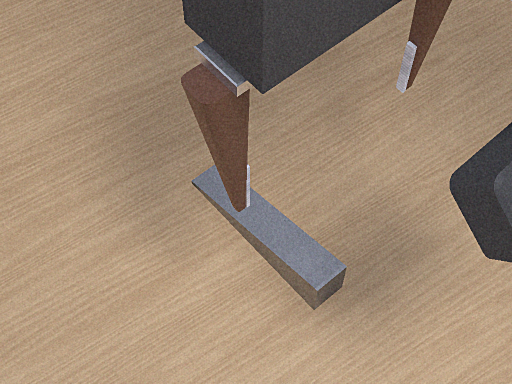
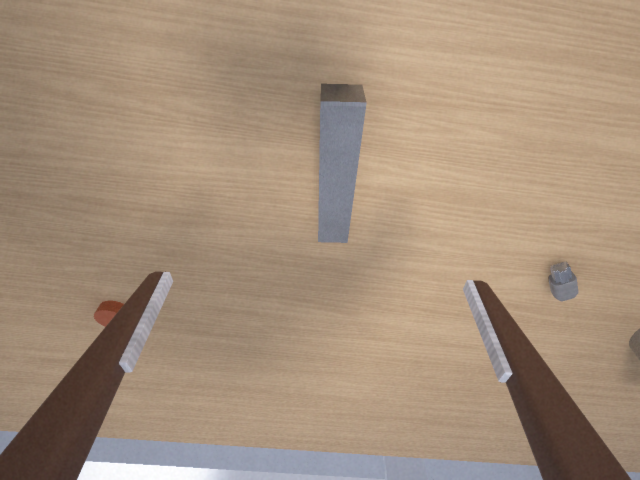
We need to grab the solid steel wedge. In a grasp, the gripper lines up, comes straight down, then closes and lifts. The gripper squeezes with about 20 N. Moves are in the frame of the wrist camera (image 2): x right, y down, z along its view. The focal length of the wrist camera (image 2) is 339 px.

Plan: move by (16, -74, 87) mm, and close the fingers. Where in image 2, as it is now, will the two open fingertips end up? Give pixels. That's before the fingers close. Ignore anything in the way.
(262, 134) and (427, 139)

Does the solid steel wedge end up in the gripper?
Yes.

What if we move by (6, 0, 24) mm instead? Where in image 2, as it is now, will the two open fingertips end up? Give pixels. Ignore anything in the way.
(212, 269) and (453, 276)

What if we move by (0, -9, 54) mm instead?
(219, 246) and (417, 252)
